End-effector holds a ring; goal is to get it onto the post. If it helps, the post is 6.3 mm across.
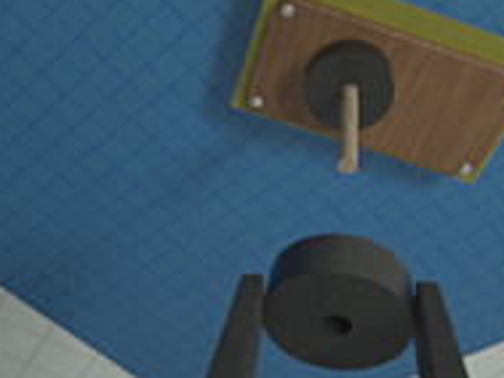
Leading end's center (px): [339, 284]
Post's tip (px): [348, 166]
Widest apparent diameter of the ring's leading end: 143 px
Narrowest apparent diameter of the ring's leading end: 96 px
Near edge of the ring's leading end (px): [340, 232]
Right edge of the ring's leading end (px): [412, 290]
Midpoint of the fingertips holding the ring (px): [338, 294]
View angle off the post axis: 36°
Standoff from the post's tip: 53.6 mm
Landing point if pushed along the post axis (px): [342, 160]

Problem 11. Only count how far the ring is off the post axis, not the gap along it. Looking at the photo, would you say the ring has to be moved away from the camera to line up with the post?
Yes
